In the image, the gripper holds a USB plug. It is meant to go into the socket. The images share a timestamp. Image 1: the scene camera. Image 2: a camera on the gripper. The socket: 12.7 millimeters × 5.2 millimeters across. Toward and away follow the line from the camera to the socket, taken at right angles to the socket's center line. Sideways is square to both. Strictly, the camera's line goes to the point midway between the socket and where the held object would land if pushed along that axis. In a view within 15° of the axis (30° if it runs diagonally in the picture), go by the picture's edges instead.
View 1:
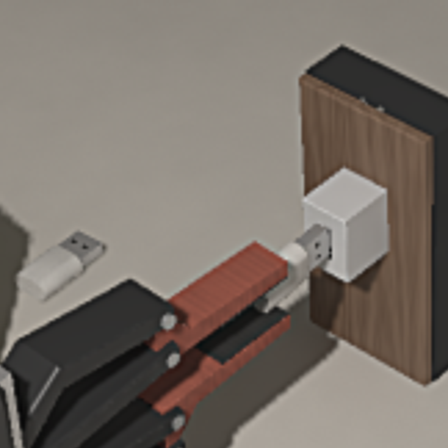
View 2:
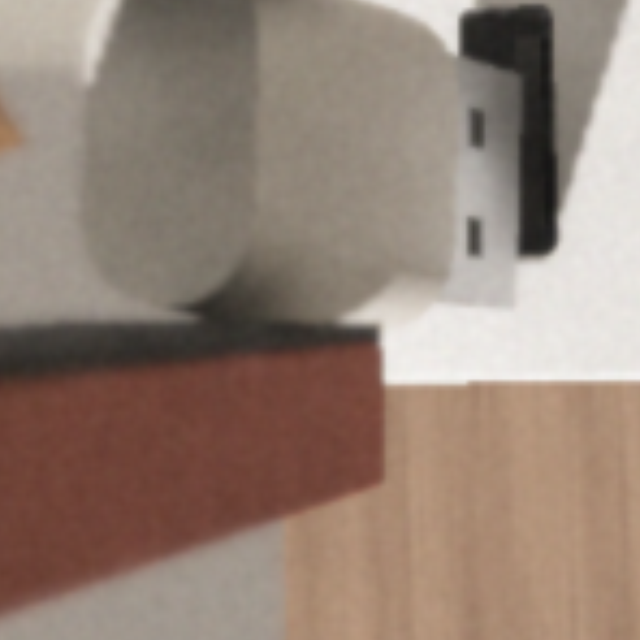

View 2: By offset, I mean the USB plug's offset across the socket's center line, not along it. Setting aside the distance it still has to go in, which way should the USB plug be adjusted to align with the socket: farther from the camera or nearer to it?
Nearer
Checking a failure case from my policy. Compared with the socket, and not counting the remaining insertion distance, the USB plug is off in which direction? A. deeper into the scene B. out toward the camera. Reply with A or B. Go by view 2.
A
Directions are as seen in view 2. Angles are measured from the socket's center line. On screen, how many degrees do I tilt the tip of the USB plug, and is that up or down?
4°, up
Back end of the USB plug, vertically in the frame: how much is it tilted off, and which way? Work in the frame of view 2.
4°, up
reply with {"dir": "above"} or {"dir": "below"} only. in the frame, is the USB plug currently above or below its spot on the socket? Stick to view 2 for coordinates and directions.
{"dir": "below"}
